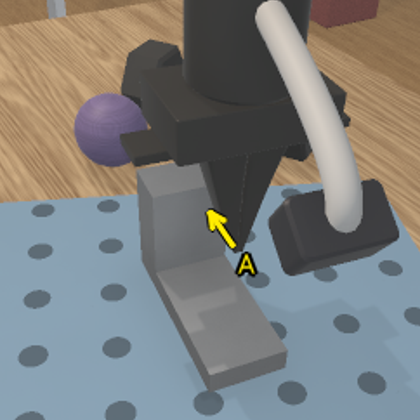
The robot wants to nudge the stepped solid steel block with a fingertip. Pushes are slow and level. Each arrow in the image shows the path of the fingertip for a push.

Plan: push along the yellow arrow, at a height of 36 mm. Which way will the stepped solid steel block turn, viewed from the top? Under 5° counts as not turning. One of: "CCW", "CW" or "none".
CCW
